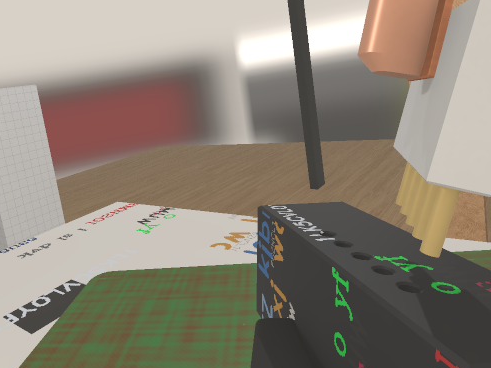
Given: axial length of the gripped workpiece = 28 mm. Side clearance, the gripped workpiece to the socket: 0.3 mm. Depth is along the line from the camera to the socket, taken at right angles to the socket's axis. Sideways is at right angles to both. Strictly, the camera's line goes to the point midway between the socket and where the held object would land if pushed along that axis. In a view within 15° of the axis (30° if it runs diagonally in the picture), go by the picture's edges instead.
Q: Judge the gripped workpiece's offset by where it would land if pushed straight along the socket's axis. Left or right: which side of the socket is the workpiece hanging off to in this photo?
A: right
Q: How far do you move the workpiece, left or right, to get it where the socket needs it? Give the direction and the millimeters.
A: 6 mm left
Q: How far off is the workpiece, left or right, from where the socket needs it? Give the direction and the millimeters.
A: 6 mm right
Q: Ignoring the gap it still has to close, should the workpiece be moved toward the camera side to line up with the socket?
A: No
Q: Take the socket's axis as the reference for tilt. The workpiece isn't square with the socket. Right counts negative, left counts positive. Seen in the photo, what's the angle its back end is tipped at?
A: -11°
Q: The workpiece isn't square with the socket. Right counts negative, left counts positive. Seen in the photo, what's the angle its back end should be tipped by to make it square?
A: 11°
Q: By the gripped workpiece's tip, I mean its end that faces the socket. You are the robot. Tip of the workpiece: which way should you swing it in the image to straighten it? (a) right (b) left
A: a
